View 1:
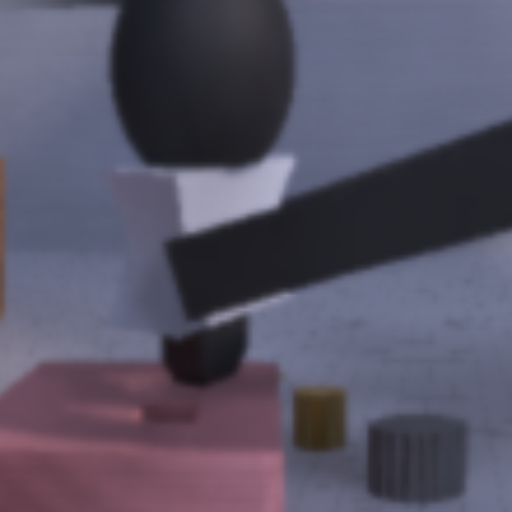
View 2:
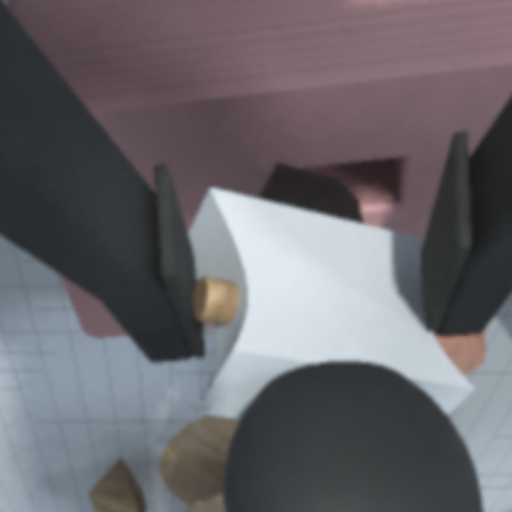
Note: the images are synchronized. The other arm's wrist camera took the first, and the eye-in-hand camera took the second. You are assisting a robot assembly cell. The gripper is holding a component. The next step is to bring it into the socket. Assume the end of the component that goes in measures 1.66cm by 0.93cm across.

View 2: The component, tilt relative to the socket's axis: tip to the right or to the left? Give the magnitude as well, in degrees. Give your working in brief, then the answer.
Tip at [298, 185]
50 mm back along its center line: [344, 449]
If it were straight, that would be at [312, 454]
The difference has a component of 32.7 px to the right
At about 6.41 px/mm, that's 32.7 / 6.41 = 5.1 mm
Its rear end leans asin(5.1 / 50) = 6° that way, so its tip points to the left
Answer: 6° left
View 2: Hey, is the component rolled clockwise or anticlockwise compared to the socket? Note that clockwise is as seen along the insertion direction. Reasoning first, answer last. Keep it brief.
Across its tip, its midline runs from [268, 178] to [328, 193]
Matched to the socket, that would run from [265, 192] to [332, 179]
So it's rolled about 29° clockwise
Answer: Clockwise
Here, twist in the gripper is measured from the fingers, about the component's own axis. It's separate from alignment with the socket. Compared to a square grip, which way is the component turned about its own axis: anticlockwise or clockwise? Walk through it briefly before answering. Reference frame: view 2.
Across its tip, its midline runs from [268, 178] to [328, 193]
Square in the fingers, that would run from [265, 192] to [332, 179]
So it's rolled about 29° clockwise
Answer: Clockwise
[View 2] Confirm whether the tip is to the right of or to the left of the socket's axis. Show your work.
Tip at [298, 185], socket at [352, 188]
Gap along the axis ≈ 4.5 mm
Pushed straight in, it lands at [297, 163]
Its miss has a component of 53.8 px to the left
Scale that way ≈ 5.8 px/mm
Offset = 53.8 / 5.8 = 9.3 mm
Answer: Left
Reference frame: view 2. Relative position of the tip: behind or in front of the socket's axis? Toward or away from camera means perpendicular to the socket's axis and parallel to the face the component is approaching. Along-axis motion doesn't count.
In front
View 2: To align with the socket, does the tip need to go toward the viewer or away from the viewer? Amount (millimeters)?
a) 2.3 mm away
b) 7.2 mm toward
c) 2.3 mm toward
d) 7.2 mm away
d
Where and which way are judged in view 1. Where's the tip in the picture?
[206, 378]
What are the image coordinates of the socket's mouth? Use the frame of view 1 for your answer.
[166, 411]
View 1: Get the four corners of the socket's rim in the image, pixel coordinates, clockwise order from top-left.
[144, 402], [197, 402], [191, 421], [133, 421]
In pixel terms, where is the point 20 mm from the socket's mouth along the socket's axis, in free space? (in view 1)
[165, 304]
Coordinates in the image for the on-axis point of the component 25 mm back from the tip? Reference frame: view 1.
[205, 250]
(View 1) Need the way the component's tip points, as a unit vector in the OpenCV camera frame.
[0.00, 1.00, 0.06]
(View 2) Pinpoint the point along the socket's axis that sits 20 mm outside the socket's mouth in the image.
[359, 286]
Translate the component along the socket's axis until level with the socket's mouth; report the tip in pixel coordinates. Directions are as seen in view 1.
[206, 401]
